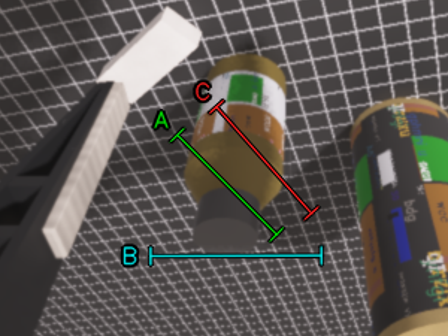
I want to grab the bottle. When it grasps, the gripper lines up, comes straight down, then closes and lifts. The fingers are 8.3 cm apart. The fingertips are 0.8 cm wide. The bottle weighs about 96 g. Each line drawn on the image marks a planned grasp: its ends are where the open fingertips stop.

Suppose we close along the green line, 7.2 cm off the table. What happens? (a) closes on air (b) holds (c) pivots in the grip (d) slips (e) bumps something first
b
